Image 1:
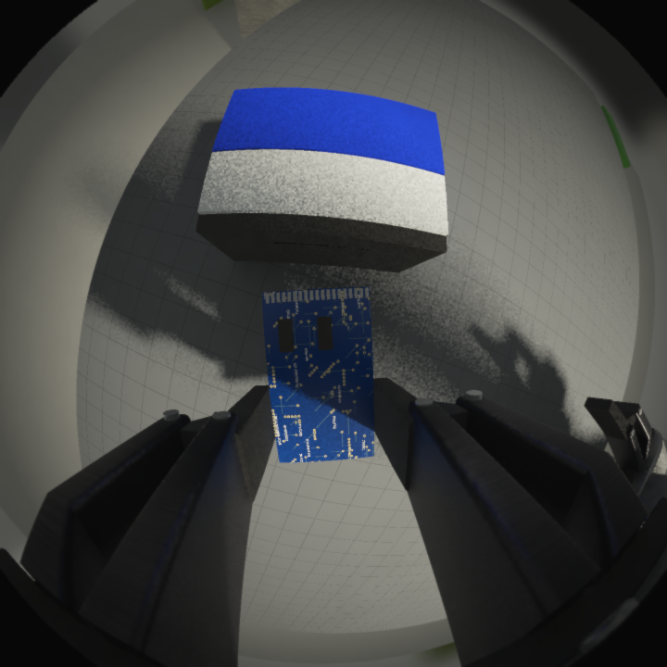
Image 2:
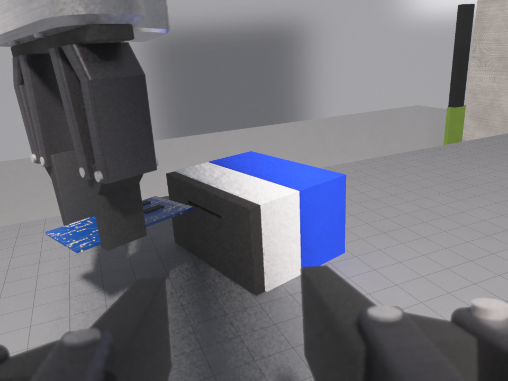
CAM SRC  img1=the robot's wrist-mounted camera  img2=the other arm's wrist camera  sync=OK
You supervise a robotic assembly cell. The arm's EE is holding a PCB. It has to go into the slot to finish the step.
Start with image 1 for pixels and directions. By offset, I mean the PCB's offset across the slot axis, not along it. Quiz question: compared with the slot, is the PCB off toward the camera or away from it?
Toward it

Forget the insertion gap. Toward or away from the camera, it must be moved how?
Away from the camera

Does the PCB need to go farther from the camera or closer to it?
Farther from the camera, by 10 mm.

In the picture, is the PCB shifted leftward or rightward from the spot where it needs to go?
It's shifted leftward.

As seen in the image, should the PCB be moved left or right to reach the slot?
Right

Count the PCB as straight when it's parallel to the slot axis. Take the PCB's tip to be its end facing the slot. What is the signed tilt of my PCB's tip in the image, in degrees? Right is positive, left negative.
-6.8°

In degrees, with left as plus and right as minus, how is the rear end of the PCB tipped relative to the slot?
-6.8°
